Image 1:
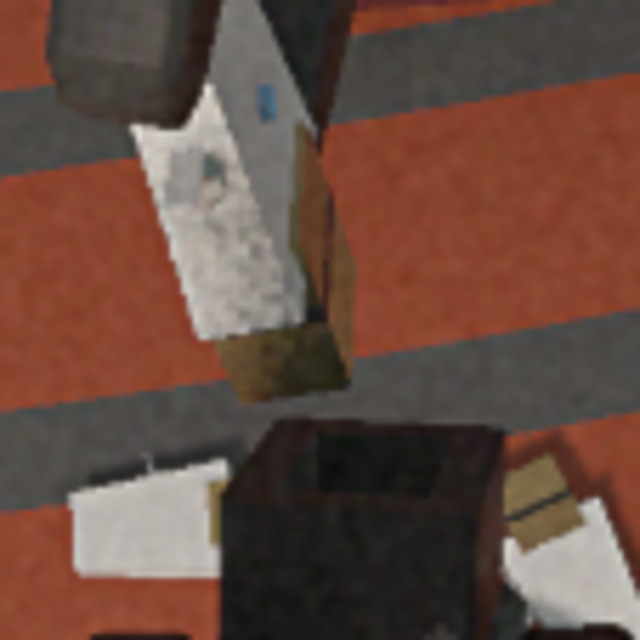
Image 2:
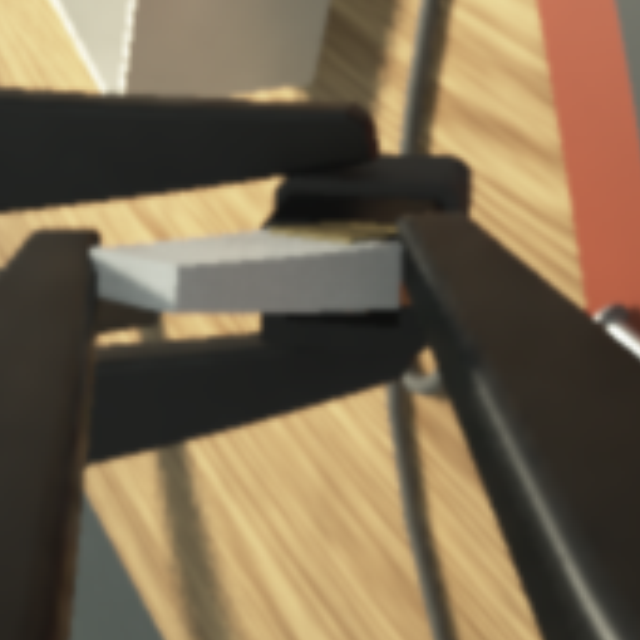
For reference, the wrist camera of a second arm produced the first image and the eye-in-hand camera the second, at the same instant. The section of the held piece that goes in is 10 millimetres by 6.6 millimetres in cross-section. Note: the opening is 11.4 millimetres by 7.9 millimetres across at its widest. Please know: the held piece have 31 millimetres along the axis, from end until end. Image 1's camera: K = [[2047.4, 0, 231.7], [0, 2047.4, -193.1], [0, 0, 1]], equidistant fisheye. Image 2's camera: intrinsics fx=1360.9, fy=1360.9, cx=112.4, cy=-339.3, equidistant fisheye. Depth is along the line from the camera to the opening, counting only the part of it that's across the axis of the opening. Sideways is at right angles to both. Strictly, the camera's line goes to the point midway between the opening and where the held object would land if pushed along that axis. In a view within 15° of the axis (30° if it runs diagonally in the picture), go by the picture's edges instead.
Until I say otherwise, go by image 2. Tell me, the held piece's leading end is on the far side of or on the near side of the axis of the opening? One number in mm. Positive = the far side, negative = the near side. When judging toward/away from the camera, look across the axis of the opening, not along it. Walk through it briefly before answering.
Image 2: tip at (396,260), opening at (343,287)
Image 1: tip at (301,337), opening at (370,462)
Let g be the gap along the axis, d the offset away from image 2's camera, and s the offset to the right in image 2
s ≈ 3.2 mm
In image 2 it looks -4.6 mm out along the axis: 0.38 g + 0.92 d - 0.03 s = -4.6
In image 1 it looks 7.2 mm out along the axis: 0.96 g - 0.16 d + 0.24 s = 7.2
Solving: g = 5.5 mm, d = -7.2 mm
So: -7.2
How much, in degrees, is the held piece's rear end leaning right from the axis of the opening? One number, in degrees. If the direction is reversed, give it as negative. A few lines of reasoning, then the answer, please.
Tip at (396,260)
30 mm back along its center line: (142,279)
If it were straight, that would be at (329,385)
The difference has a component of 219.8 px left
At about 13.09 px/mm, that's 219.8 / 13.09 = 16.8 mm
Its rear end leans asin(16.8 / 30) = 34° that way, so its tip points right
So: -34
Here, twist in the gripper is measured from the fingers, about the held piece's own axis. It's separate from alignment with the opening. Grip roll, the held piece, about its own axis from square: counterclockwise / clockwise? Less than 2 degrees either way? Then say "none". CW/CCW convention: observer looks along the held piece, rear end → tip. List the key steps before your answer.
Across its tip, its midline runs from (394,292) to (398,228)
Square in the fingers, that would run from (397,293) to (395,228)
So it's rolled about 7° clockwise
So: clockwise
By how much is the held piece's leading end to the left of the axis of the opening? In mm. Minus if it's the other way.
-3.2
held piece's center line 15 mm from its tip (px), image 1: (227,144)
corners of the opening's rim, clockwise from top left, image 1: (317,431), (454,438), (429,497), (279,488)
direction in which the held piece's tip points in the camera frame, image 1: [0.28, 0.84, 0.47]
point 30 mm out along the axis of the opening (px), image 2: (266,408)
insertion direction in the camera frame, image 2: [0.35, 0.11, 0.93]
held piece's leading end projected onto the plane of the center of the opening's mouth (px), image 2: (405,243)
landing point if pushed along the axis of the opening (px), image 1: (300,428)
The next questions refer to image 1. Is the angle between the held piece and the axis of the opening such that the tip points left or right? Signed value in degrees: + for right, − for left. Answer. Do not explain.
+15
